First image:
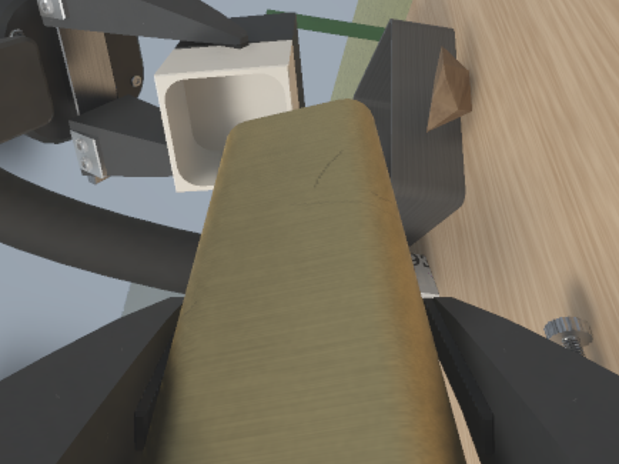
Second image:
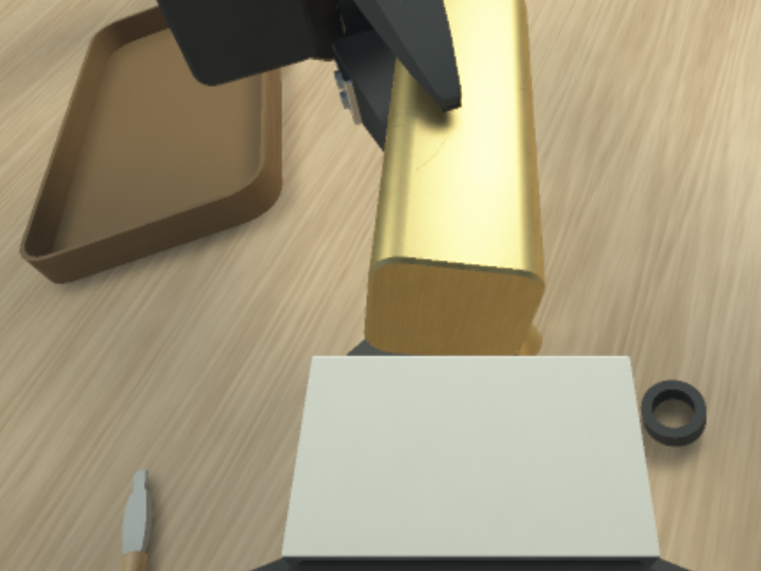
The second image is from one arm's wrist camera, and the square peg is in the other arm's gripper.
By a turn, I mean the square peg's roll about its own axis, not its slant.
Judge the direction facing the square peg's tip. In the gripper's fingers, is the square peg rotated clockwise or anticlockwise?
Clockwise
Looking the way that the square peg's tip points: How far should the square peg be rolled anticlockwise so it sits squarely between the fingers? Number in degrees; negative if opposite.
-13
